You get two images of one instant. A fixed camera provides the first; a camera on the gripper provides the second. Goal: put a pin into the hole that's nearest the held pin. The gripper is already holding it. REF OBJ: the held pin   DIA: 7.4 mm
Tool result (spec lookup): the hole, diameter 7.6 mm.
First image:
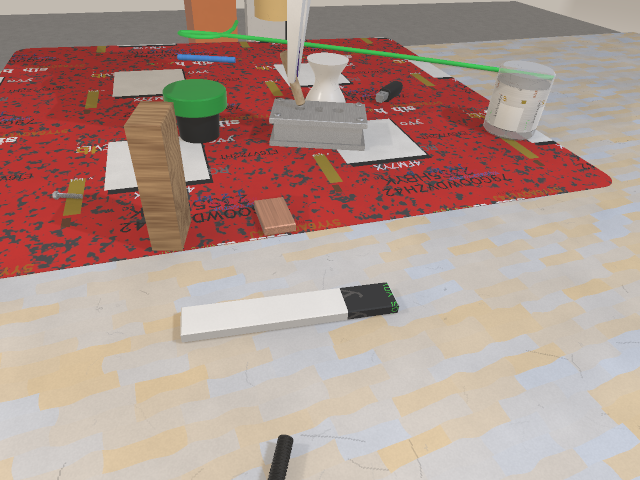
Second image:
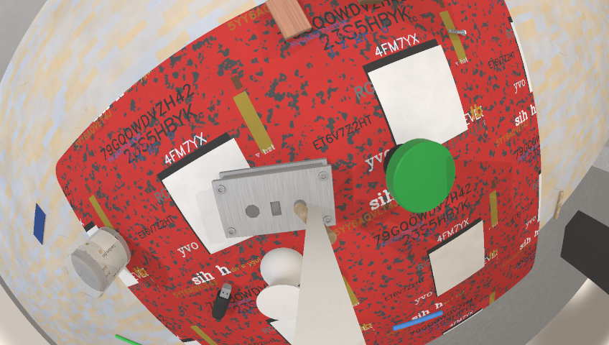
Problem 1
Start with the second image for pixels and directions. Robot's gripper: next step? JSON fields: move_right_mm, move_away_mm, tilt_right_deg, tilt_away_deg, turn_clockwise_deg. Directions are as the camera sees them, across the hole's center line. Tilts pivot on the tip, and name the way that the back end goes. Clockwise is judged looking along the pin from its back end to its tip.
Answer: {"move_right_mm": 1.2, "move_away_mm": 0.2, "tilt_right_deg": -20, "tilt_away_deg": -2, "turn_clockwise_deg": 0}
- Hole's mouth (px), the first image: [299, 108]
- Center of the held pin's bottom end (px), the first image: [301, 104]
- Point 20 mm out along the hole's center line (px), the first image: [300, 83]
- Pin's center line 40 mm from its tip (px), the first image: [284, 53]
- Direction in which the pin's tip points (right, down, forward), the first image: [0.29, 0.78, 0.55]
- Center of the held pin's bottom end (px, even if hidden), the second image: [298, 207]
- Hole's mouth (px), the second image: [300, 205]
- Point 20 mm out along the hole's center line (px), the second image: [301, 220]
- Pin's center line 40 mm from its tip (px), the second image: [330, 238]
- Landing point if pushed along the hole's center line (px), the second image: [298, 205]
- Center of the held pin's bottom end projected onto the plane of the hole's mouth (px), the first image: [301, 108]
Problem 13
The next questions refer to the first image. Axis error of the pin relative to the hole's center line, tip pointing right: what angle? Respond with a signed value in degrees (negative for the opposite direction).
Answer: 19.9
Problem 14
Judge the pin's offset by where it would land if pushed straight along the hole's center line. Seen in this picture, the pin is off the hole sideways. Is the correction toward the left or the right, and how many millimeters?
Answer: Toward the left, 1.2 mm
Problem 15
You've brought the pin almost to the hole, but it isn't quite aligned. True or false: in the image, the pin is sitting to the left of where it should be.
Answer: False
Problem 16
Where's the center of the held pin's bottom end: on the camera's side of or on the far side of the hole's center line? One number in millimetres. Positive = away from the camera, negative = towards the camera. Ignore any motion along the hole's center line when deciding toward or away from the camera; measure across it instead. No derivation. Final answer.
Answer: -0.3
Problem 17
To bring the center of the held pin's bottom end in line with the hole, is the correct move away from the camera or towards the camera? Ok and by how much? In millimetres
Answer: Away, 0.3 mm
